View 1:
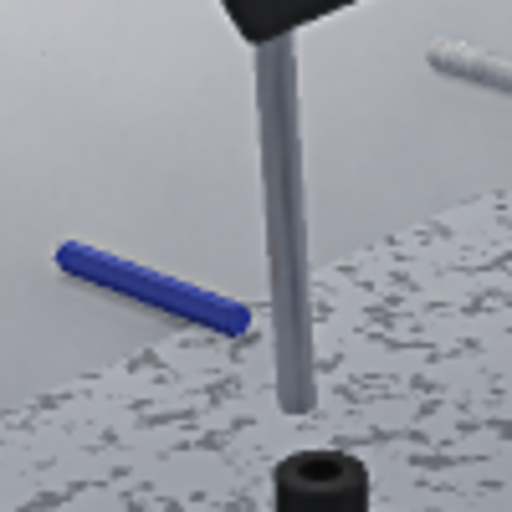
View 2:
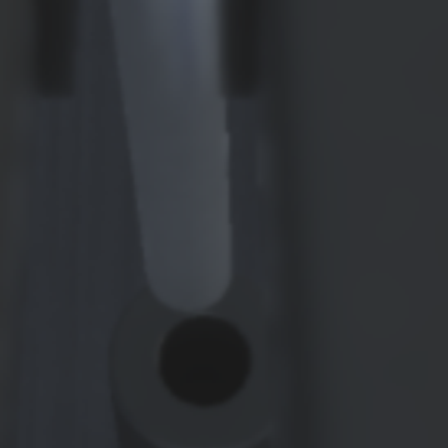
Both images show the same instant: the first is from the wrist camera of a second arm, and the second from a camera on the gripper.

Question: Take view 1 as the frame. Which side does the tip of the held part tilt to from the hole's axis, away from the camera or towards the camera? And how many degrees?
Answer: 1 degree away
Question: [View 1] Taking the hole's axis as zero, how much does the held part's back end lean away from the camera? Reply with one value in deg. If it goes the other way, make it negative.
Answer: -1
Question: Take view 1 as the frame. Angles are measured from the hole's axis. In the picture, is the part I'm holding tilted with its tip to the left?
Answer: No
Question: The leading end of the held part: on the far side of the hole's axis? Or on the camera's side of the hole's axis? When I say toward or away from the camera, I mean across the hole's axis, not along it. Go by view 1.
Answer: Camera's side
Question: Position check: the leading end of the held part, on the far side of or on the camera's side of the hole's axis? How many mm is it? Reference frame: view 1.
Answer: 1.2 mm to the camera's side
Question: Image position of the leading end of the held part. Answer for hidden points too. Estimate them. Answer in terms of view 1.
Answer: [297, 405]
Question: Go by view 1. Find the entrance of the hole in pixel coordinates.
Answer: [320, 469]
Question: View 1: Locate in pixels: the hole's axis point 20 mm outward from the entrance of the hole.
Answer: [316, 331]
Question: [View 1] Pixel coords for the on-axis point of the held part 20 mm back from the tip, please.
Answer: [288, 265]
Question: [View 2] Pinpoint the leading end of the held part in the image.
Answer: [188, 270]
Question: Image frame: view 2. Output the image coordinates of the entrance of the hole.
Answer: [203, 359]
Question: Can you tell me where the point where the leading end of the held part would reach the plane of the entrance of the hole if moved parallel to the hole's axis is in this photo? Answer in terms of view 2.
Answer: [190, 315]
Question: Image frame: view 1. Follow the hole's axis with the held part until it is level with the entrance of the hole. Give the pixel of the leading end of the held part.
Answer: [299, 474]
